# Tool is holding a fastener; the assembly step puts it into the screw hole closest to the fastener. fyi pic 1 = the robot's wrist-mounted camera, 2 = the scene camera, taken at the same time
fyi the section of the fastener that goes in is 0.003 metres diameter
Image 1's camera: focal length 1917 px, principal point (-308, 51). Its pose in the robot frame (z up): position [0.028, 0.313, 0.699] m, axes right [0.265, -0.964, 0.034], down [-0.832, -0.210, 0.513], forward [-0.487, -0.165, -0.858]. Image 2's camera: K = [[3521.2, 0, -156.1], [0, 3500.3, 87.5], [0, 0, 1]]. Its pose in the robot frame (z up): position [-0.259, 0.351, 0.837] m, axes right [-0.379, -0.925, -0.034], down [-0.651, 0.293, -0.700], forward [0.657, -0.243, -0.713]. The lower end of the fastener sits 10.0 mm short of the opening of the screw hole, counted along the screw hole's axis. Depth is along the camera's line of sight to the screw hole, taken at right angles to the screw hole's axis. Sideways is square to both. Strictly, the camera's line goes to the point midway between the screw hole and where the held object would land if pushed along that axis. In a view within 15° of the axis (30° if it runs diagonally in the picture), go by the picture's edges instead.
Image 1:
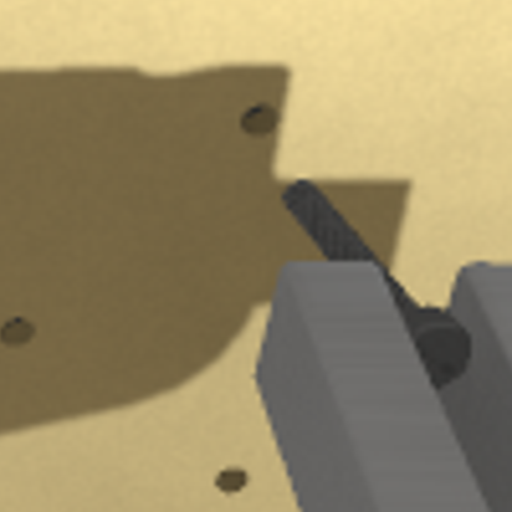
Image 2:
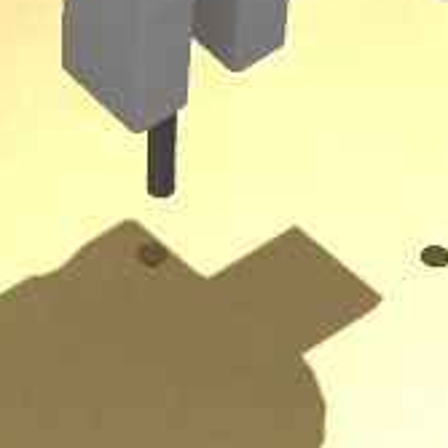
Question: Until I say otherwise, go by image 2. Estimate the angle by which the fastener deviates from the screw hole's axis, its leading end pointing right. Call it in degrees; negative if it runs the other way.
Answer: 1
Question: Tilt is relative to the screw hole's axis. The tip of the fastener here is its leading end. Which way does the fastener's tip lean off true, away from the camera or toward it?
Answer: Toward
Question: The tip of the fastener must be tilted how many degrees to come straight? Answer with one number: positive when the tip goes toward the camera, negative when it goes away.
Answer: -8°
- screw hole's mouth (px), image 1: (259, 120)
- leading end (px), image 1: (299, 194)
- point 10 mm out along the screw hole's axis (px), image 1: (295, 188)
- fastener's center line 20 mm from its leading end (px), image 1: (411, 330)
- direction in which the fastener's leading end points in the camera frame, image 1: [-0.11, -0.41, 0.90]
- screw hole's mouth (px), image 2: (151, 254)
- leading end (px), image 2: (160, 190)
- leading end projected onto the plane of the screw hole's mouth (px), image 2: (158, 255)
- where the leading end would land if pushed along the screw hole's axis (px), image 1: (263, 126)
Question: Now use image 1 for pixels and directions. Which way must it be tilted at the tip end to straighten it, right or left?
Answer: right
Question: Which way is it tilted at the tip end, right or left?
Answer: left
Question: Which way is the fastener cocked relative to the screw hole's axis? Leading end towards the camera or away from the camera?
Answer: away
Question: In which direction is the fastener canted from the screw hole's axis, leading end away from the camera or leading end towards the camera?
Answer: away
